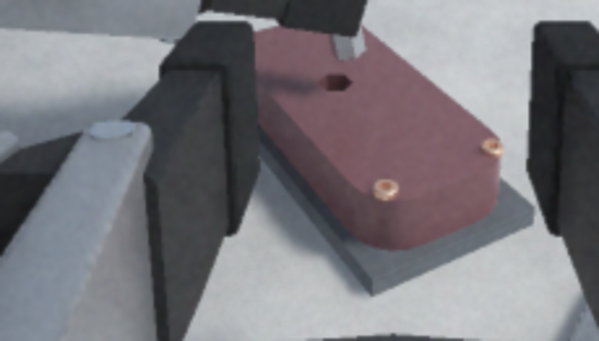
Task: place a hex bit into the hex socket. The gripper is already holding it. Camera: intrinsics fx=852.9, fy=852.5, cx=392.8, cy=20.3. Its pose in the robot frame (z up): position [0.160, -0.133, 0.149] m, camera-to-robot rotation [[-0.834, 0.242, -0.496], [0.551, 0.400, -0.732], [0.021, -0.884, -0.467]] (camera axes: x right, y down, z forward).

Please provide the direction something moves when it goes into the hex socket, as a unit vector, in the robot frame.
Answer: [0.00, 0.00, -1.00]

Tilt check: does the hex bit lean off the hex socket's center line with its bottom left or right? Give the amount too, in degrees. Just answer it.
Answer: Right, 9.8°

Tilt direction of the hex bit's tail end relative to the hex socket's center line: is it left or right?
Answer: Left

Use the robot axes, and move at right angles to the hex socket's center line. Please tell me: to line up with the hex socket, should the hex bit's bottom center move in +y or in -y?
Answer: -y

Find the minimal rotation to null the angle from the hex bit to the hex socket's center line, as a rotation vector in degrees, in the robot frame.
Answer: [-5, -8, 0]

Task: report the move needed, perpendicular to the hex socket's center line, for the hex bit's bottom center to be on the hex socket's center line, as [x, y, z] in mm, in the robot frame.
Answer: [-0.1, -7.9, 0.0]

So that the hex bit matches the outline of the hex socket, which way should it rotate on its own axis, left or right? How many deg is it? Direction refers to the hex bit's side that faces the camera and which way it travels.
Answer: Unclear from this view: probably between 10.0° left and 26.0° right. A closer look or another angle would help.

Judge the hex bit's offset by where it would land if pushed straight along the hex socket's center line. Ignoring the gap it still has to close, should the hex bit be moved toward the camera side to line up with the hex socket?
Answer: No

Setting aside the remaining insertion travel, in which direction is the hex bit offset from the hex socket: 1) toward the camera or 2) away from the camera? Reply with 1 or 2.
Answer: 1

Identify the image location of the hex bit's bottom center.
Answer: (349, 53)

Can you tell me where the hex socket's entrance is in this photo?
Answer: (335, 82)

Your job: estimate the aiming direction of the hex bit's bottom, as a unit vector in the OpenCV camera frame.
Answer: [0.15, 0.87, 0.46]

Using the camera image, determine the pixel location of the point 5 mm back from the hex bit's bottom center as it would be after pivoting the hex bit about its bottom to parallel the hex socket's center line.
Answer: (349, 37)

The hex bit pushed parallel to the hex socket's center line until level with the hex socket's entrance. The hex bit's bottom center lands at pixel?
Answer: (349, 95)
